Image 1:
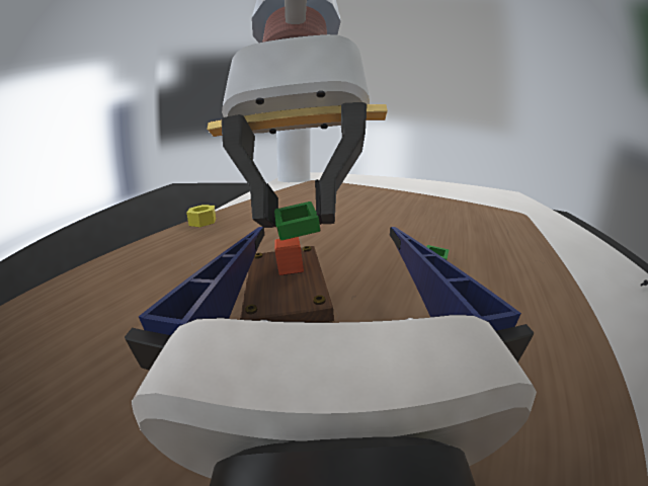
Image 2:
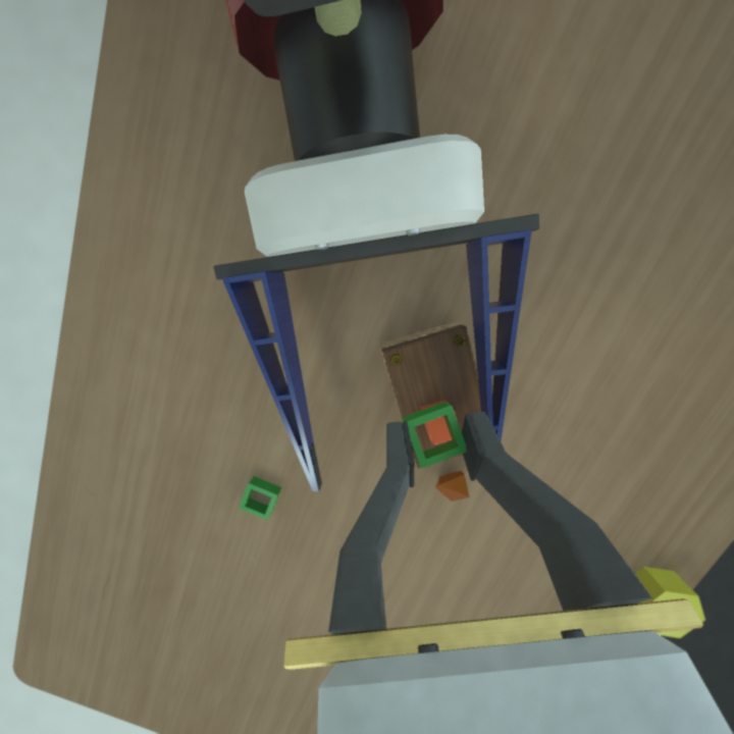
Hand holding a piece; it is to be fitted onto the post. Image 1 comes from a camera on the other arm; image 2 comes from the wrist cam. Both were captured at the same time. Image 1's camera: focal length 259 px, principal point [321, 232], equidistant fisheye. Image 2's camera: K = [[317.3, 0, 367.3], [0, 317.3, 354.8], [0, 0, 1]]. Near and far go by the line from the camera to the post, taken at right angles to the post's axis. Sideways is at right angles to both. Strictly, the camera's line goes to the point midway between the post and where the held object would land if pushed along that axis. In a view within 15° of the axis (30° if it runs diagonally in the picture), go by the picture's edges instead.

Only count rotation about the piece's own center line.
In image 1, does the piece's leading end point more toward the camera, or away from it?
Away
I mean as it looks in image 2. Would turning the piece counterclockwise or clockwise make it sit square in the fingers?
Clockwise
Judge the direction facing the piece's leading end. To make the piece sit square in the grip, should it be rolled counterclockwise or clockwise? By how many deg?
Counterclockwise, 13°
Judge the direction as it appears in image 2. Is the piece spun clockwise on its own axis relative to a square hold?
No
